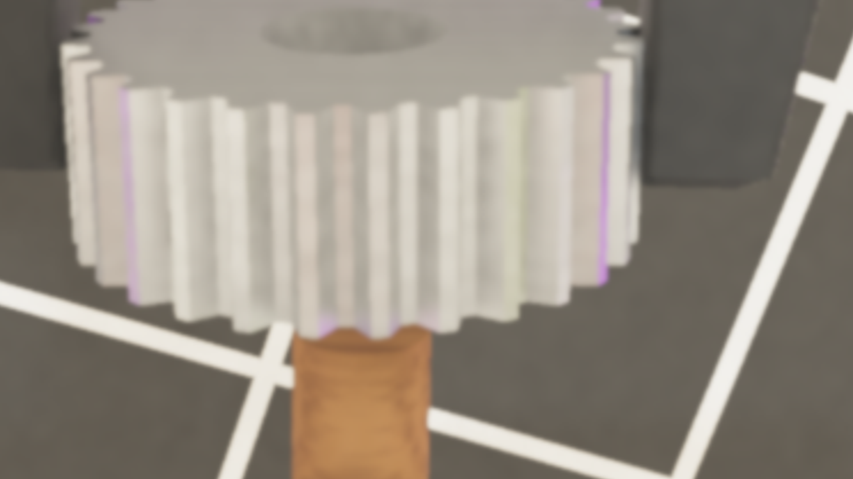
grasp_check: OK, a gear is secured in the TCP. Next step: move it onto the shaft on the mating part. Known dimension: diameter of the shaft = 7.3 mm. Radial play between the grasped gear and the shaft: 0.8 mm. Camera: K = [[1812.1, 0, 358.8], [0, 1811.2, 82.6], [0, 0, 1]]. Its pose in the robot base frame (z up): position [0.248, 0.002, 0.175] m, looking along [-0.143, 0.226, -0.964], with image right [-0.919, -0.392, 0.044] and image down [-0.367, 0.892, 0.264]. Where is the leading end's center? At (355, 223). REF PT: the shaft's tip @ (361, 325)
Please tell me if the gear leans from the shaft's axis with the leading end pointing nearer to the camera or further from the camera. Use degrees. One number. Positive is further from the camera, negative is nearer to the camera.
+0.2

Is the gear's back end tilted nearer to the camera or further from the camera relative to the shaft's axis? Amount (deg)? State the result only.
Nearer, 0.2 degrees

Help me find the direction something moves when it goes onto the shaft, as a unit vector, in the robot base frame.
[-0.39, 0.92, -0.01]

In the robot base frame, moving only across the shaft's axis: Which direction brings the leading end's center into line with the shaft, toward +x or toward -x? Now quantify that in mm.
-x, 0.5 mm

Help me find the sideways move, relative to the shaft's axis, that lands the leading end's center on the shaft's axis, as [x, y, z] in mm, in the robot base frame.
[-0.5, -0.3, -4.8]

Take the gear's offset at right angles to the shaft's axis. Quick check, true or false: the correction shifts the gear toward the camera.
False

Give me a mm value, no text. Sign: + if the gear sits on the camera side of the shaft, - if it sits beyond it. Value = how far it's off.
4.8

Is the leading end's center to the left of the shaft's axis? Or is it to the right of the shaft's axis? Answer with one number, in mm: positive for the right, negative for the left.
-0.3

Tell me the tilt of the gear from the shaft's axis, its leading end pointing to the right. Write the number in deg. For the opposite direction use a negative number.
+1.2

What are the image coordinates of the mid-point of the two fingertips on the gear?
(353, 163)

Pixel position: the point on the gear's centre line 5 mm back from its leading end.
(354, 124)

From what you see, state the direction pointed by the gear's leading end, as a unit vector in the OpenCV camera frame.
[0.01, 0.96, 0.28]

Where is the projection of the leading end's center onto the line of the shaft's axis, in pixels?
(362, 190)

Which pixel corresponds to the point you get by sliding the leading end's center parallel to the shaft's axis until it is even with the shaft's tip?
(354, 364)
